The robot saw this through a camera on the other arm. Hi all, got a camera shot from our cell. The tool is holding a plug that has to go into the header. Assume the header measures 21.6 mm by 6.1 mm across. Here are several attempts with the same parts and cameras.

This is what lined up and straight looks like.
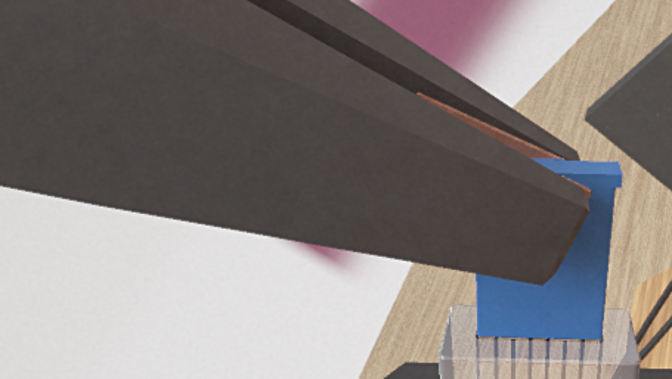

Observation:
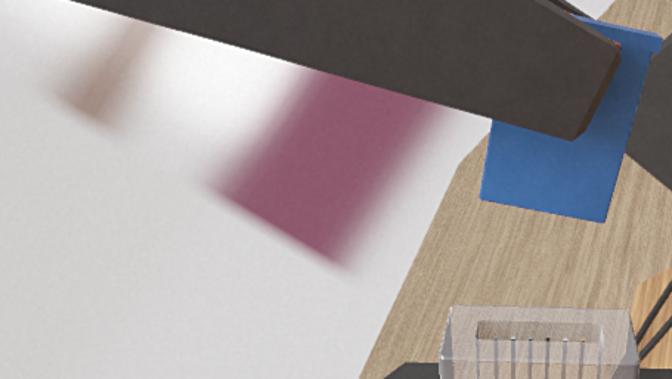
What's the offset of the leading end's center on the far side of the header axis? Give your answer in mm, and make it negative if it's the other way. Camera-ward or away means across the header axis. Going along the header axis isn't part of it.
+7.2

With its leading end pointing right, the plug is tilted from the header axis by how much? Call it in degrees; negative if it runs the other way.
-10

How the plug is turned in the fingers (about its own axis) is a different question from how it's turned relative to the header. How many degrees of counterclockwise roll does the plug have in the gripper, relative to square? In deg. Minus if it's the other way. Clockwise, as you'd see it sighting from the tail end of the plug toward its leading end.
0

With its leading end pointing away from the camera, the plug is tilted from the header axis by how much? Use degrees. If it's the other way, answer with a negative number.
-1

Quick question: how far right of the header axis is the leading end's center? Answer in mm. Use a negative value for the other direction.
-0.2

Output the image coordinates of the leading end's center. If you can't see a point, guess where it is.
(542, 206)

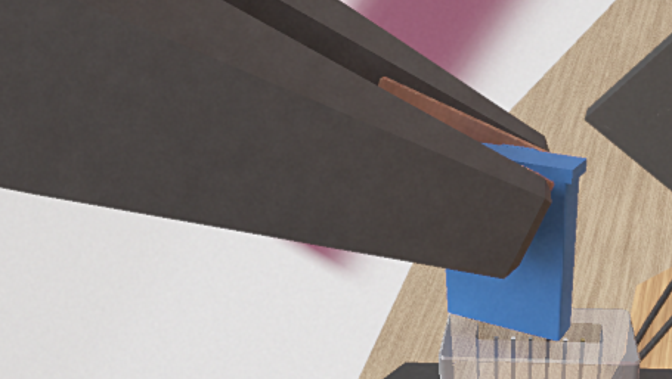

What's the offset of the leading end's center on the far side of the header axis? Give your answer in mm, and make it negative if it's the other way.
+0.3

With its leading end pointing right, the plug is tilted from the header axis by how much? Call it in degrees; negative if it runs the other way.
0

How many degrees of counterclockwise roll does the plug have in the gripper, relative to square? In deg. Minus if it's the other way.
-23

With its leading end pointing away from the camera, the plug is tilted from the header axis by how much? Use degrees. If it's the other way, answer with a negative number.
0

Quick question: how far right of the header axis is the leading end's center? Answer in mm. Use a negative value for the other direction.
-5.4

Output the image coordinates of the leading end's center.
(508, 320)

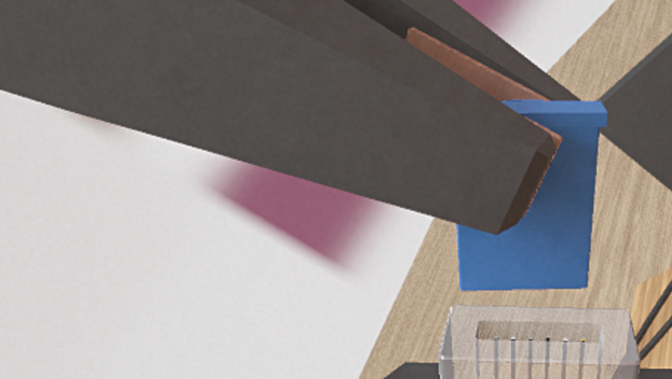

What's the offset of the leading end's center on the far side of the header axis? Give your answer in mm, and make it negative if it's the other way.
+1.5

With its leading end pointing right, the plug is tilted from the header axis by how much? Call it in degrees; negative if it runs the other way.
0

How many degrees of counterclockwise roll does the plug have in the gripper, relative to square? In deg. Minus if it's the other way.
+19

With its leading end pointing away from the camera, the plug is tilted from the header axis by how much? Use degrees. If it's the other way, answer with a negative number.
+2

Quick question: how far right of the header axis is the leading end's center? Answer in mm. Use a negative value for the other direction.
-3.0

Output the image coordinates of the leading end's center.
(523, 282)

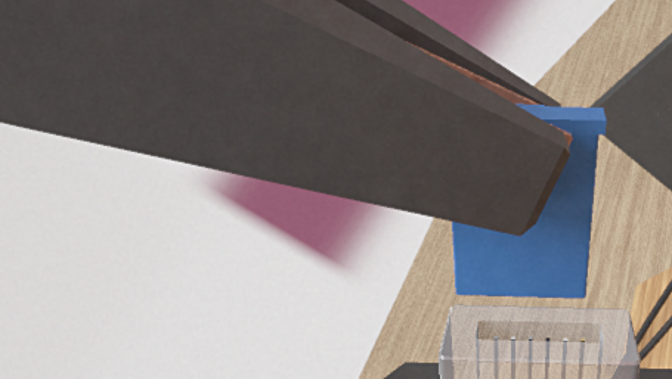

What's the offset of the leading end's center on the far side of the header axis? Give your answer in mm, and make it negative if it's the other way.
-0.6

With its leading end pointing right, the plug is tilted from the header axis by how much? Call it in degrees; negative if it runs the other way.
0

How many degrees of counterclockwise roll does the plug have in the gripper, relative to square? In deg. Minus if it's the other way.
0

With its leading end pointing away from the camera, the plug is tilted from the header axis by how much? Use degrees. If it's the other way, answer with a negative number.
+3

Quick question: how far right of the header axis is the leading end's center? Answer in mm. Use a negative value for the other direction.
-3.3

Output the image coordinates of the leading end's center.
(521, 288)

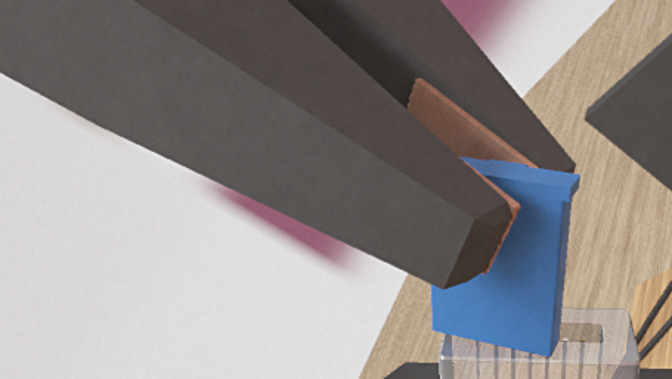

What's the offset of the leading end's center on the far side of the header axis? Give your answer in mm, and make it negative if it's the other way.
-2.5

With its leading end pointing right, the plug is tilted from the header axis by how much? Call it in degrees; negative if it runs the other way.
-2

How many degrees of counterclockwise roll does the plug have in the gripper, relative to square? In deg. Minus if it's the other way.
+14

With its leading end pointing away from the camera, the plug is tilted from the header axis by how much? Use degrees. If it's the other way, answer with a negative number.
+1

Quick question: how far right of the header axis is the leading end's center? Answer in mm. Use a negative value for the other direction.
-7.5

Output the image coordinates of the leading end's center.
(495, 336)

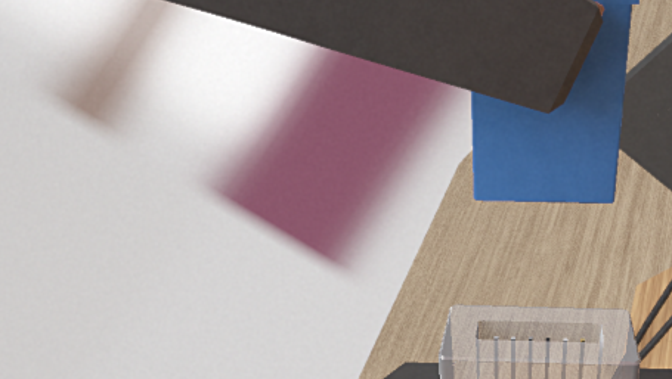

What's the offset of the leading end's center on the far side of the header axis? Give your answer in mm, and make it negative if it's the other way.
0.0

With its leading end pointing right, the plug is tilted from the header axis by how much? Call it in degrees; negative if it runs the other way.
0

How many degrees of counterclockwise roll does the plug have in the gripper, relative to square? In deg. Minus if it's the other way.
0

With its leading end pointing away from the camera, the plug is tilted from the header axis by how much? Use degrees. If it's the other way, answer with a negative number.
0

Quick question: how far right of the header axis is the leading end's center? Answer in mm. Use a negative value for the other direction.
0.0

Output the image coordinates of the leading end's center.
(543, 196)

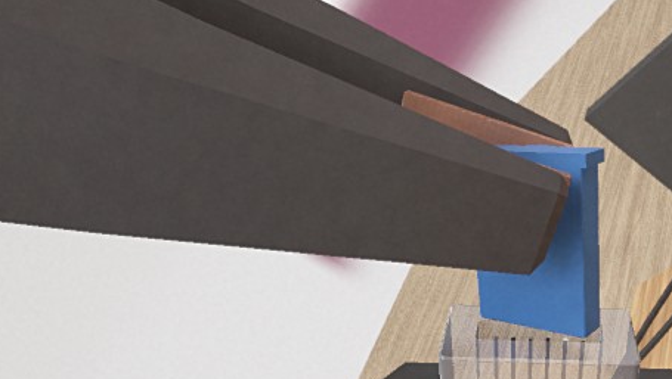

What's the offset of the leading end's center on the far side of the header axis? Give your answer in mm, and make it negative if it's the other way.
-0.1

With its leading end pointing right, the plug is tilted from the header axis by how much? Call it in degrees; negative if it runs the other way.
+4

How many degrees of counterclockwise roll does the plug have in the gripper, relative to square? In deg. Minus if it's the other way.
-27

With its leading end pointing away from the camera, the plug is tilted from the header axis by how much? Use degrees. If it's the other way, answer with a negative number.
-9

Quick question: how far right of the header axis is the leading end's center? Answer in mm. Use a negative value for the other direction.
-0.2

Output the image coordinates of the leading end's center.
(538, 322)
